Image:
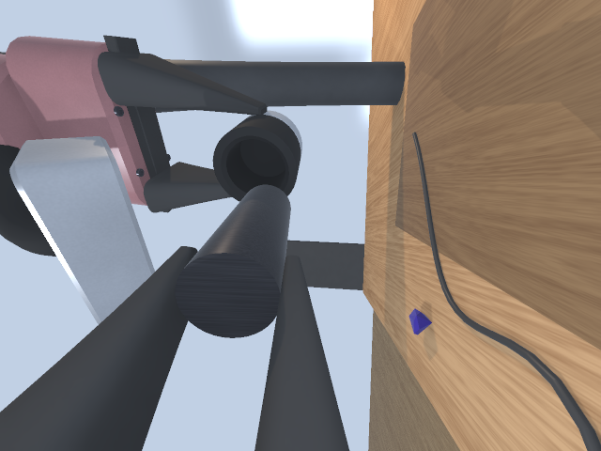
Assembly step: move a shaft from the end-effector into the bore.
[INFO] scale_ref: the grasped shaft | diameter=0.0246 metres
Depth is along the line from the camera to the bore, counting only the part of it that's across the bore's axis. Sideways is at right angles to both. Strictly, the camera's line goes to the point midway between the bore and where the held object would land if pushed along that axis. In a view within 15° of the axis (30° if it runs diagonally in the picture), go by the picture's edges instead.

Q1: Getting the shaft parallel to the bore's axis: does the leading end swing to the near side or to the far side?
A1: near side
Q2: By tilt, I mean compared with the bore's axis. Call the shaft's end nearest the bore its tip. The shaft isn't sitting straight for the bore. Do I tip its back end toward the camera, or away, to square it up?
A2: Away
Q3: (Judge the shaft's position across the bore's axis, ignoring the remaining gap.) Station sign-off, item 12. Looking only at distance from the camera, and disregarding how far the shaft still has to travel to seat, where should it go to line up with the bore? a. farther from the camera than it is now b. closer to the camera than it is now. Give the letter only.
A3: b
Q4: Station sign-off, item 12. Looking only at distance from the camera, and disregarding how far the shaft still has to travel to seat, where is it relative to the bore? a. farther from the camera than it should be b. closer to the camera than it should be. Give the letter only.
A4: a
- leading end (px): (266, 208)
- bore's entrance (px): (255, 171)
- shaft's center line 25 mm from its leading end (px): (259, 226)
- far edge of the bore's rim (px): (245, 194)
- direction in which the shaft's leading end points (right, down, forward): [-0.03, -0.36, 0.93]
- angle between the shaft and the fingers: 24.3°
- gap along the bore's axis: 4.8 mm
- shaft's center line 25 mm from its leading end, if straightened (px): (255, 238)
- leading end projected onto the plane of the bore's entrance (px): (268, 203)
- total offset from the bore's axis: 18.8 mm
